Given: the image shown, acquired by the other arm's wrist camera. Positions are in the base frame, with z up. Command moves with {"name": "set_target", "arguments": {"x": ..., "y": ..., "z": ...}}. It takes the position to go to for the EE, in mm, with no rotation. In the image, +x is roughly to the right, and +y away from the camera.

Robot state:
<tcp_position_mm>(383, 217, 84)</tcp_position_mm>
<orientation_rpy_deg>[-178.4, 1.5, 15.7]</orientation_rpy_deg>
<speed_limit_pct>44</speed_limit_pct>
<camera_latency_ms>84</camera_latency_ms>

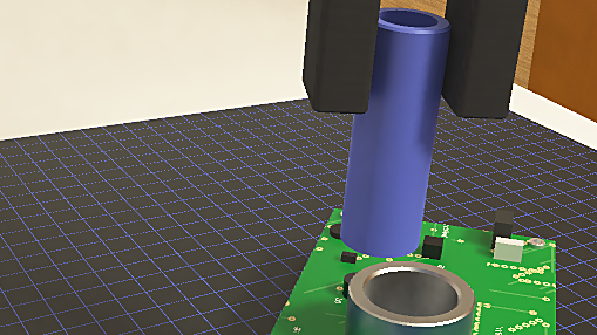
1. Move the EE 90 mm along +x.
{"name": "set_target", "arguments": {"x": 473, "y": 217, "z": 84}}
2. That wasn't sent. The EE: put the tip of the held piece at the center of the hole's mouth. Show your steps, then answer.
Now at (383, 217, 84)
Move by (8, 2, -13)
x: 383 + 8 = 391
y: 217 + 2 = 219
z: 84 - 13 = 71
Answer: {"name": "set_target", "arguments": {"x": 391, "y": 219, "z": 71}}
